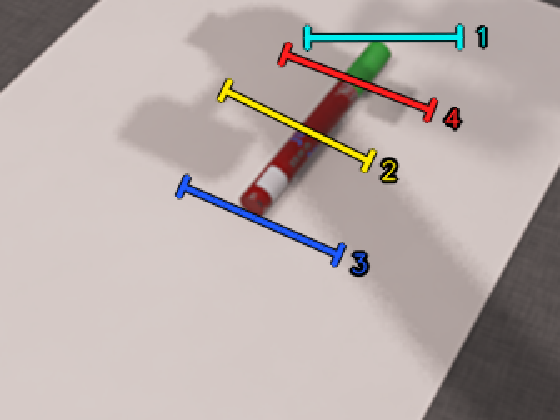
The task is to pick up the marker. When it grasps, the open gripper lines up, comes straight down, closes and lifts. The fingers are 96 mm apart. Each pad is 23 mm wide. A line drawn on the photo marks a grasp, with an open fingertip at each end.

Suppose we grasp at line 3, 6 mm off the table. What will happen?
It's held firmly, and lifts cleanly.
